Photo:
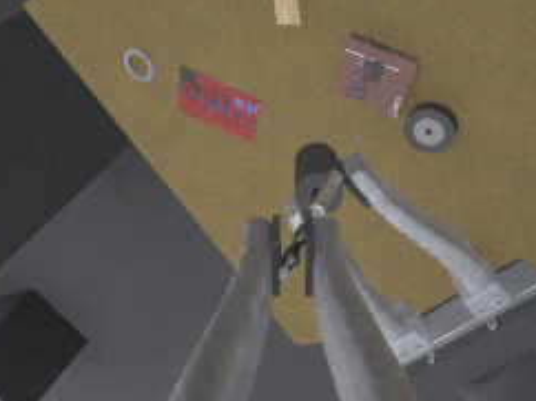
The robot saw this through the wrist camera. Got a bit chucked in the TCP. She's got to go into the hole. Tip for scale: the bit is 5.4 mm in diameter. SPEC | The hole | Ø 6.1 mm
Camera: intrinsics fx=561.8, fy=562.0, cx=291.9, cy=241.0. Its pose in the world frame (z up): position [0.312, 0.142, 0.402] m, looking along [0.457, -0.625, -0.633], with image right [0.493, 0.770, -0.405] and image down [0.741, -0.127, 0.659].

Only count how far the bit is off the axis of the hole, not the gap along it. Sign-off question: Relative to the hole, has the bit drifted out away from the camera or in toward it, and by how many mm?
In toward the camera, 8.6 mm

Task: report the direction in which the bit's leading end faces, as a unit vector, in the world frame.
[0.14, -0.24, -0.96]

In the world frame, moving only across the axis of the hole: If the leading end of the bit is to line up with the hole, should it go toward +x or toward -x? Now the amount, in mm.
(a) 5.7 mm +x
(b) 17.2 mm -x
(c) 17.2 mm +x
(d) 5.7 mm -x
a

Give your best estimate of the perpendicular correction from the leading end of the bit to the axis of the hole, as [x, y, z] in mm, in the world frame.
[5.7, -8.0, 4.3]

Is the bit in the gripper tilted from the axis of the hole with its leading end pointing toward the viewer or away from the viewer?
Away

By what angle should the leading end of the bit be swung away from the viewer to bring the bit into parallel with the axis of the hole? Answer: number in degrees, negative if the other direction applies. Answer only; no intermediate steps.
-2

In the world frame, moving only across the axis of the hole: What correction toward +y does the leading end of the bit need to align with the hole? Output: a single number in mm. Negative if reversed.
-8.0

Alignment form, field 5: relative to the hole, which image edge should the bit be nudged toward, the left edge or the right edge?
Left edge

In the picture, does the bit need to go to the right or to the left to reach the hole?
It needs to go to the left.

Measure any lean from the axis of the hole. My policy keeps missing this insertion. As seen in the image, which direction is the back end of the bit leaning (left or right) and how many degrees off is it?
Left, 16 degrees

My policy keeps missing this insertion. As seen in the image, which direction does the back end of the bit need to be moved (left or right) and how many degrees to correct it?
Right, 16 degrees

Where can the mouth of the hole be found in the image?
x=319, y=195

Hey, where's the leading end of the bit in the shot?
x=334, y=175

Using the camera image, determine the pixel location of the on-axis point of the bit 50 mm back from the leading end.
x=297, y=247

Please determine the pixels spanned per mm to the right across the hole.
2.7

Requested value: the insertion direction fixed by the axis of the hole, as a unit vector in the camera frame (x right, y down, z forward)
[0.00, -0.52, 0.85]

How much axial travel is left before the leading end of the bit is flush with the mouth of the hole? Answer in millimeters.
3.6 mm

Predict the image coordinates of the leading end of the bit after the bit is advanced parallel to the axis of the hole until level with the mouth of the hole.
x=334, y=171
